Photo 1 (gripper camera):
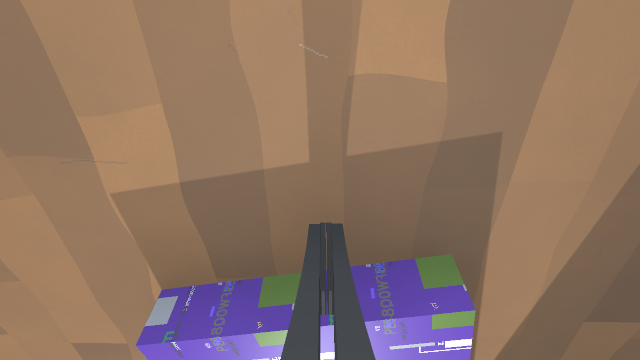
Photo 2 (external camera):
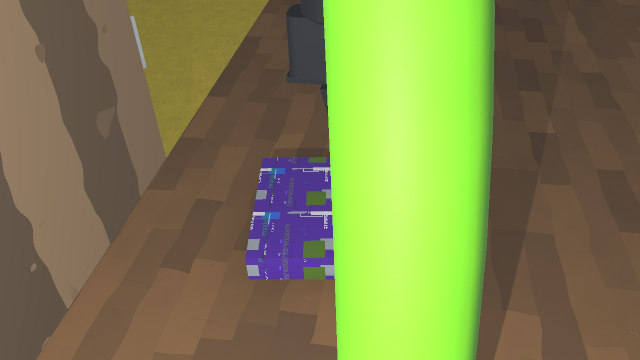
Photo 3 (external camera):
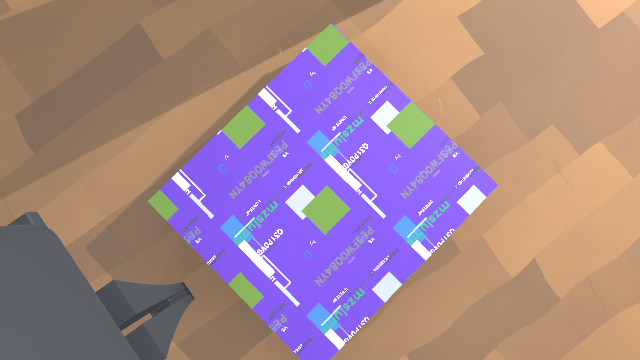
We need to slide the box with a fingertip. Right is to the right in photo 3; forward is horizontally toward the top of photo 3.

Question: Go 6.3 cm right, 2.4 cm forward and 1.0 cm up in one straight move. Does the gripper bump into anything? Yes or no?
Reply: Yes
